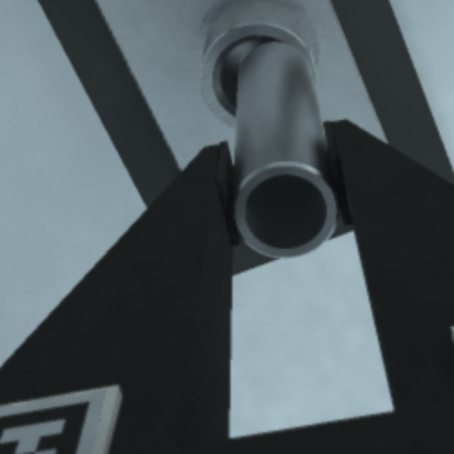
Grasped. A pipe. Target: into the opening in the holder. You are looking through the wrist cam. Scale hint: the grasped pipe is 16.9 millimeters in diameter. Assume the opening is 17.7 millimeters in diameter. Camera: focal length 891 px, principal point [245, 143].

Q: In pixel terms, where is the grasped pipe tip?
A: [275, 78]
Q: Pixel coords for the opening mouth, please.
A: [258, 79]
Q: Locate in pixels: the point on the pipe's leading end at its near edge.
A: [273, 42]
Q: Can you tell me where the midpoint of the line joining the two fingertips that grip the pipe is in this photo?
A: [281, 160]
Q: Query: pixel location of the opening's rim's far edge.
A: [259, 116]
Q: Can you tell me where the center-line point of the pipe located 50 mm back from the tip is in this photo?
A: [282, 165]
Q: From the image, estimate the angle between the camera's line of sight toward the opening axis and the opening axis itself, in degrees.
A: 18 degrees
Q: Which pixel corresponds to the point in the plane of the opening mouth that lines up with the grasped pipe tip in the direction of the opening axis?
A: [275, 76]
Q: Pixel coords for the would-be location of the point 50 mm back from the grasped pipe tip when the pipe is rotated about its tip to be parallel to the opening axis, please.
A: [282, 165]
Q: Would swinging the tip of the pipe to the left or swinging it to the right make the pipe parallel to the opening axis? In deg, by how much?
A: 0 degrees
